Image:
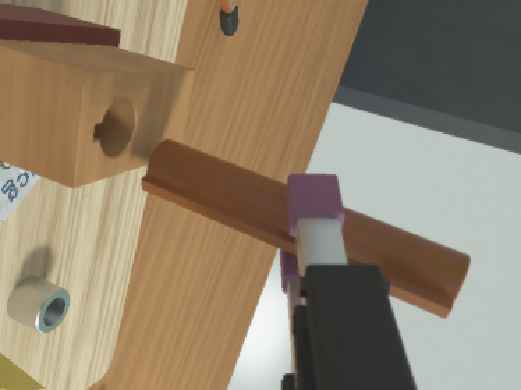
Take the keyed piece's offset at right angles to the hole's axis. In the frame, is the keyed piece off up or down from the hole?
down
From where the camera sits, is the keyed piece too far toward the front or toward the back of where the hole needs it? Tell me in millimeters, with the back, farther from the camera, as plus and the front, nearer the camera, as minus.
+19 mm
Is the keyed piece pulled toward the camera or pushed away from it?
pushed
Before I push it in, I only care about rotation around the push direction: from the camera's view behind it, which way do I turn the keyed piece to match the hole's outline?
Clockwise
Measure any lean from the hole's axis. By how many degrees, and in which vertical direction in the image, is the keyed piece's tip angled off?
3° up
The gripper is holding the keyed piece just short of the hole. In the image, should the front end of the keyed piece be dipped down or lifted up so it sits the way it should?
down
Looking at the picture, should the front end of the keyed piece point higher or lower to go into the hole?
lower
